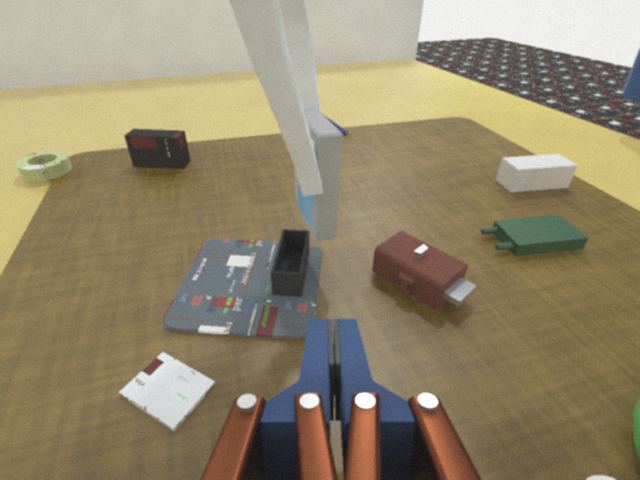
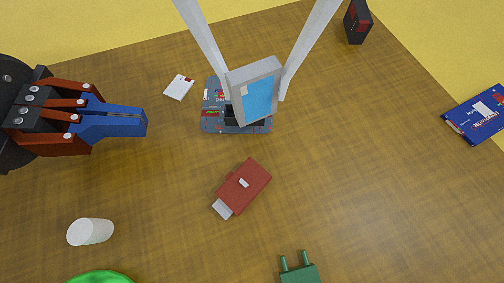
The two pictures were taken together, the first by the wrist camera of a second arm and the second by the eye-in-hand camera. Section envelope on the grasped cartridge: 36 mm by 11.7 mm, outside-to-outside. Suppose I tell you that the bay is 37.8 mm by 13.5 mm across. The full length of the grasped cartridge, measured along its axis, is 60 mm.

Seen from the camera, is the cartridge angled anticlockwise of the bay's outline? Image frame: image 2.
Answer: Yes
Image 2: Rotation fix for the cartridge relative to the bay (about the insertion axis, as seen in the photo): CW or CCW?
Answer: CW
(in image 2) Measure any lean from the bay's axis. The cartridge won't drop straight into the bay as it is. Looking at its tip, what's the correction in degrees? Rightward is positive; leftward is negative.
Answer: -1.9°
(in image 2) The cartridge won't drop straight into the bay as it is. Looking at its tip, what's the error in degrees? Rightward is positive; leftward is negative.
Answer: +1.9°
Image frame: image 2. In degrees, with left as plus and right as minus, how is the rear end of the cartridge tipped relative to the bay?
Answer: +1.9°
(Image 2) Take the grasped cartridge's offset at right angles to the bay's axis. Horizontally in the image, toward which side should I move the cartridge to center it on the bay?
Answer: The left.
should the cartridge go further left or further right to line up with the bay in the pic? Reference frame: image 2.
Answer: further left
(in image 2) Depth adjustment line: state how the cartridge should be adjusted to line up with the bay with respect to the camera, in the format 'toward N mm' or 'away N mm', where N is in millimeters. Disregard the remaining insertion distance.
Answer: away 12.8 mm
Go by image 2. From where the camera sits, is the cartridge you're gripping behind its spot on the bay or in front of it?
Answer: In front
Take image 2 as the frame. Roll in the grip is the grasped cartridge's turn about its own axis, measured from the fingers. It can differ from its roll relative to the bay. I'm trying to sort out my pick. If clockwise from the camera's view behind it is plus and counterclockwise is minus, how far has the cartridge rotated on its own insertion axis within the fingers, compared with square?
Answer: -24.9°
